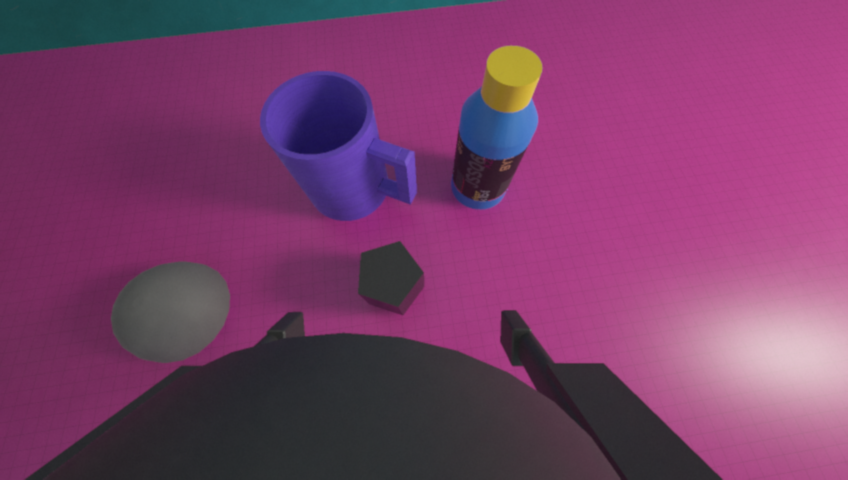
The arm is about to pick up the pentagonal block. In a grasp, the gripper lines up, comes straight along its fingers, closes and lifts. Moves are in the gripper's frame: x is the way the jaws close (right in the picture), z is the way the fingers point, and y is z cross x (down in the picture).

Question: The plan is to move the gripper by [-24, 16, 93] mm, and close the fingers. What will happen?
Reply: It's held firmly, and lifts cleanly.

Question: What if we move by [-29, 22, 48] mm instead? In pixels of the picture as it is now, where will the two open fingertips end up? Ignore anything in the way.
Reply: [288, 327] and [429, 326]

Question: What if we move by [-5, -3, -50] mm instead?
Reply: [214, 402] and [527, 400]

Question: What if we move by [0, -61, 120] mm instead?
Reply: [358, 184] and [465, 183]

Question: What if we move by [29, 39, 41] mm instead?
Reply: [387, 359] and [531, 358]

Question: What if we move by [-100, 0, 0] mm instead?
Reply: [68, 329] and [262, 328]

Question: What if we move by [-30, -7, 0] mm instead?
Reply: [231, 311] and [428, 310]

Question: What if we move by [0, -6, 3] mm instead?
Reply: [306, 312] and [499, 311]
